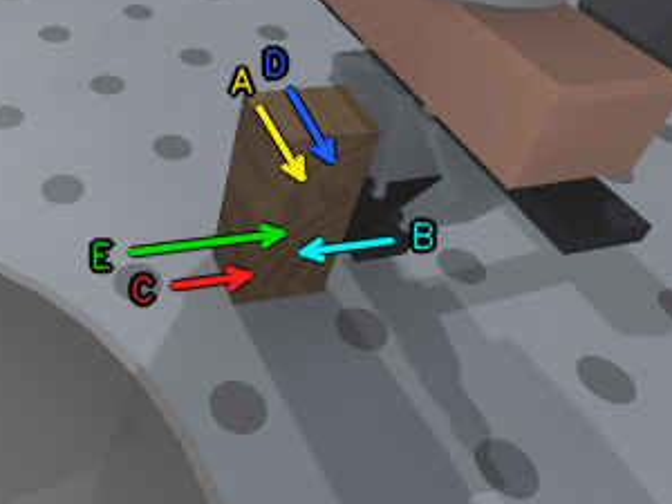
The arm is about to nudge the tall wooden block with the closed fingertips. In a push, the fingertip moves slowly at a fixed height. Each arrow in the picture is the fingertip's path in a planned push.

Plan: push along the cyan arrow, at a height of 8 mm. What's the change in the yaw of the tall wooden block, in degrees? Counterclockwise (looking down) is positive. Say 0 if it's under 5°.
0
